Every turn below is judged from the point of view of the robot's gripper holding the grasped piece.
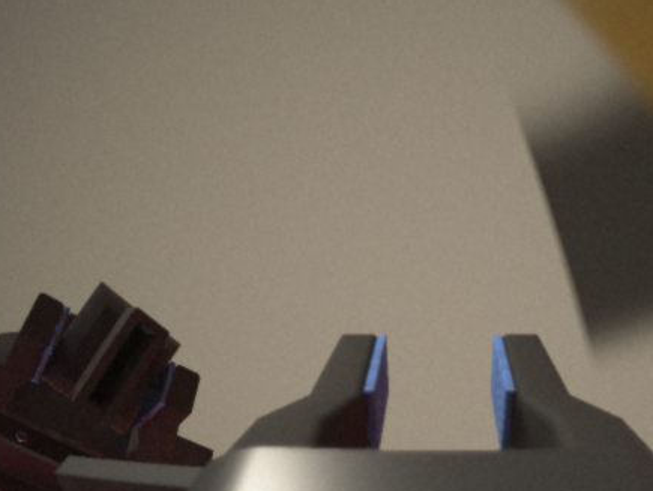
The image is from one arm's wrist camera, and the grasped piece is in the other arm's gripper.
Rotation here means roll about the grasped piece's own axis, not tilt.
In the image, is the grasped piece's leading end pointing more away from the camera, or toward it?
Toward
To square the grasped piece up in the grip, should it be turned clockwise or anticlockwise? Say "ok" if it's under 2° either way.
Clockwise
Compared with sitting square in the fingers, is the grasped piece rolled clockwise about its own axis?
No
